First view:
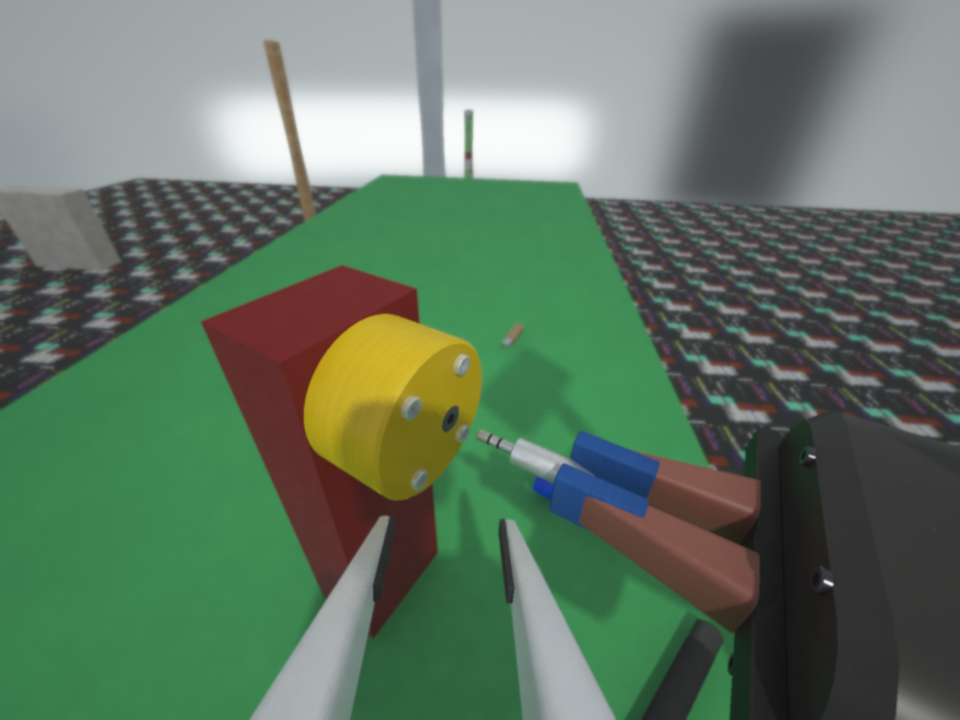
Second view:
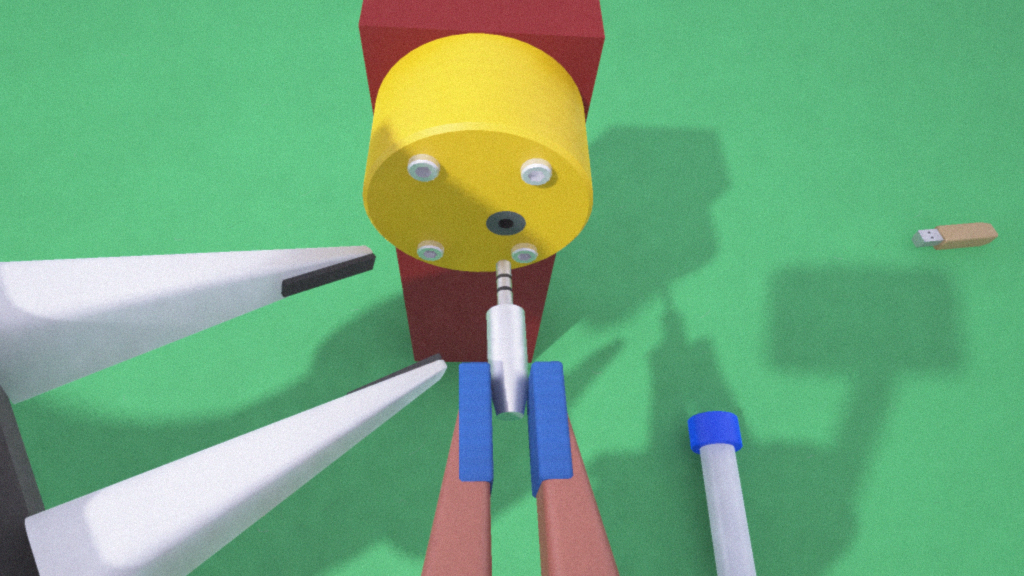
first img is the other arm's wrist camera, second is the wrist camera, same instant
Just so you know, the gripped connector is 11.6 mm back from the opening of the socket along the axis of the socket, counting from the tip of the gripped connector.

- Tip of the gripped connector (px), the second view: (503, 262)
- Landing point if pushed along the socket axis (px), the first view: (449, 420)
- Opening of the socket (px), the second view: (505, 223)
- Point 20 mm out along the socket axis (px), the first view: (501, 442)
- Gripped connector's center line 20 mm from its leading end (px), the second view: (506, 337)
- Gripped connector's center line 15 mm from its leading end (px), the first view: (519, 452)
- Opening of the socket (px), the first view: (450, 418)
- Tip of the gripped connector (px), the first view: (478, 434)
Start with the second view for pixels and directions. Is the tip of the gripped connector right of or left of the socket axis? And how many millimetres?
0.7 mm left
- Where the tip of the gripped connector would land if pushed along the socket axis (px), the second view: (503, 223)
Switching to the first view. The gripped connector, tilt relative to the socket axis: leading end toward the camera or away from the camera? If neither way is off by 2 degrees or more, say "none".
none
